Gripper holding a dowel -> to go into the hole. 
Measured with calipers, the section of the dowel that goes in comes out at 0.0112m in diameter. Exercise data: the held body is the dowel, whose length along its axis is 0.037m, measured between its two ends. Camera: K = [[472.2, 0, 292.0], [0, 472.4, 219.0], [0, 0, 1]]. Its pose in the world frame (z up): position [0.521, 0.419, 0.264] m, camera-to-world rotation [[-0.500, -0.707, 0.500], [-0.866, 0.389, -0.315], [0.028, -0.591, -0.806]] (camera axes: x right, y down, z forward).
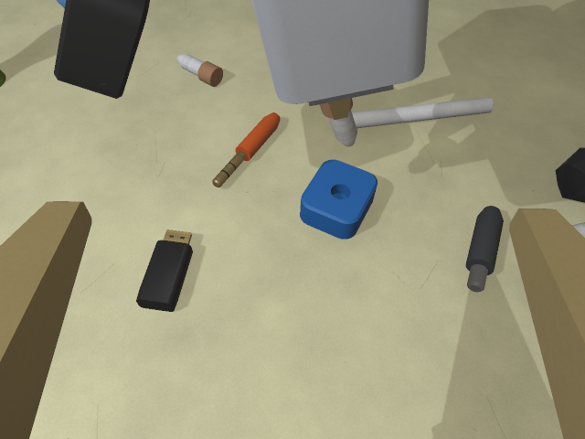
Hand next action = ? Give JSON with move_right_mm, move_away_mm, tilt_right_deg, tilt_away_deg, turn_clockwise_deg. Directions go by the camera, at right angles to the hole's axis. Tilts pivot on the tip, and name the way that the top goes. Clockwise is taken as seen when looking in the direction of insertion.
{"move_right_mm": 0.0, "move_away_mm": -0.1, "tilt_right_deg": 19, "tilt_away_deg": 7, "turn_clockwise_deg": 0}
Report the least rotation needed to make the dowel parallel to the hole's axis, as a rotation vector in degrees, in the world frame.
[19, -8, 0]
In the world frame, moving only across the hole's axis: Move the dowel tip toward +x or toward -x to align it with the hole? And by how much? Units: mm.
0.0 mm
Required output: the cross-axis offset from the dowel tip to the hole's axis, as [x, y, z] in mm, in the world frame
[0.0, 0.0, 0.0]
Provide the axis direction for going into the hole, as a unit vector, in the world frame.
[0.00, 0.00, -1.00]
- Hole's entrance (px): (340, 191)
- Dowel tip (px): (349, 142)
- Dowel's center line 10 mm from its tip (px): (344, 129)
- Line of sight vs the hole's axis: 40°
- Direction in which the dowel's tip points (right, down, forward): [0.31, 0.52, 0.79]
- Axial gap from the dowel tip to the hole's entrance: 39.3 mm
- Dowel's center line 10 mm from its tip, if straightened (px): (351, 127)
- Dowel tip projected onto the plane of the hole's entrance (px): (340, 191)
